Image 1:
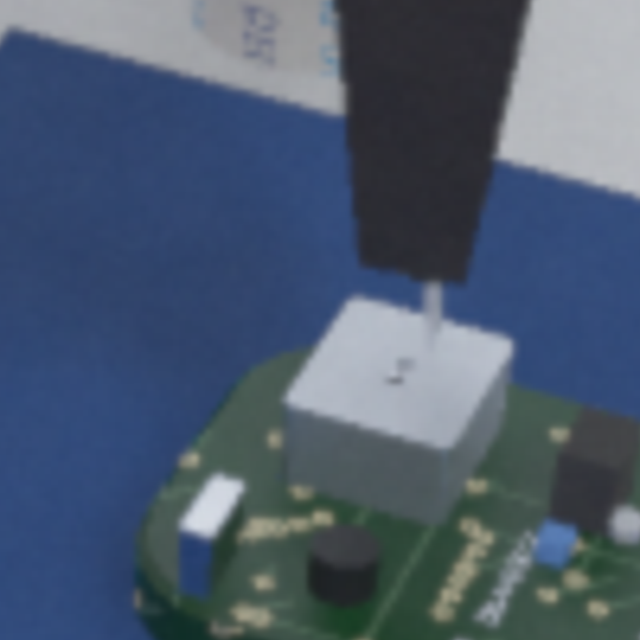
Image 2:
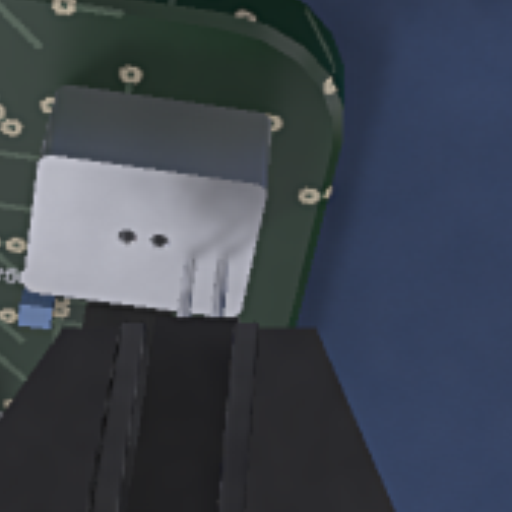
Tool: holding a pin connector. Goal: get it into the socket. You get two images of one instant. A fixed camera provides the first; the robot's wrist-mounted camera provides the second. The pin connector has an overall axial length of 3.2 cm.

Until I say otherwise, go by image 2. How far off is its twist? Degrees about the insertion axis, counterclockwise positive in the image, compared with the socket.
+11
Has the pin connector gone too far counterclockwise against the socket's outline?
Yes
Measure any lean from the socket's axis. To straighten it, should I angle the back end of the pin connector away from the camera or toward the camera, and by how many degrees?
Away from the camera, 3 degrees
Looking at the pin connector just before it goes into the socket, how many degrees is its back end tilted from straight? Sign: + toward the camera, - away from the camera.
+3°
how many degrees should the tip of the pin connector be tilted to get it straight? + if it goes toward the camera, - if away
+3°
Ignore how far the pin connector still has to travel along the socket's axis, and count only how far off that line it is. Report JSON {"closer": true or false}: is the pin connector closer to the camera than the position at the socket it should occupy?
{"closer": false}
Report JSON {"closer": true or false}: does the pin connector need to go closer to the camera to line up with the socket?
{"closer": true}
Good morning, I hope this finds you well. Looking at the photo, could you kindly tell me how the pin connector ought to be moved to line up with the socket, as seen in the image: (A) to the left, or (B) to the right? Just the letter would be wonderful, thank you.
A
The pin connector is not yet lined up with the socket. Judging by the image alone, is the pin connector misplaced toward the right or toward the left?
Toward the right
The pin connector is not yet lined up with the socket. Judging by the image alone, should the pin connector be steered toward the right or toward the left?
Toward the left
